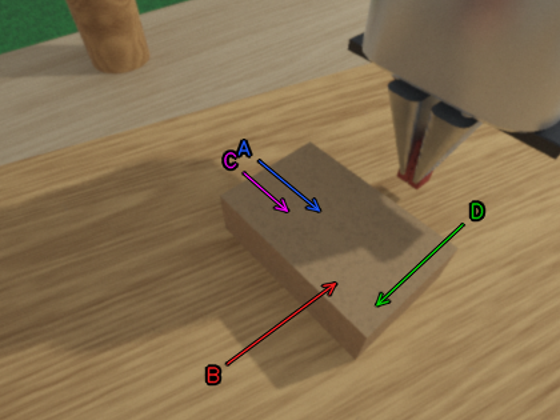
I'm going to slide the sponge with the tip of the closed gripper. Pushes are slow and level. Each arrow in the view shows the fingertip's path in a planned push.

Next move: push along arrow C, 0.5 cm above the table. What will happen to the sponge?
It slides along with almost no turn.
